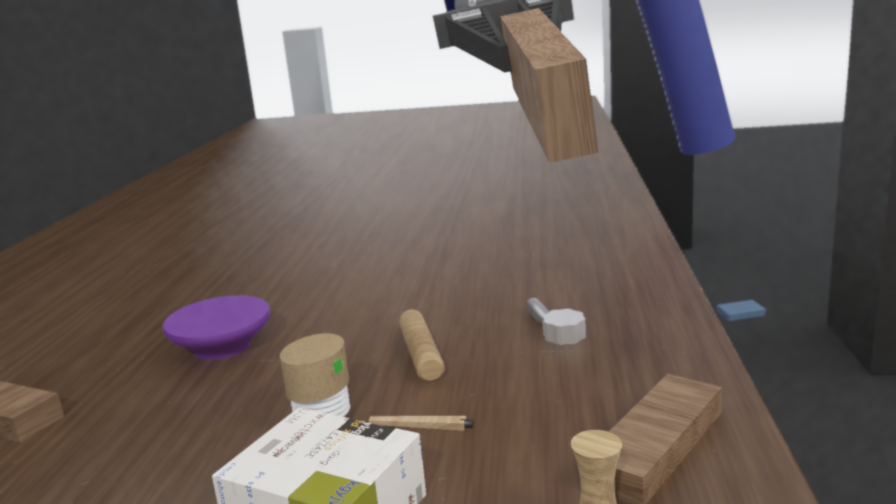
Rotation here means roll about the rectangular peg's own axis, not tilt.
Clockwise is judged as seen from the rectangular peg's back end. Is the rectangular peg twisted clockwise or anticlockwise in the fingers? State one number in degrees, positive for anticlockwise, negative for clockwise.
0.3
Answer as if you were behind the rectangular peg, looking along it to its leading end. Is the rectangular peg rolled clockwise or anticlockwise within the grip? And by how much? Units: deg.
0.3 degrees anticlockwise
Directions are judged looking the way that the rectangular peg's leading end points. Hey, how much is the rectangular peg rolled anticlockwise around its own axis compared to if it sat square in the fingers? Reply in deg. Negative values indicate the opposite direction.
0.3
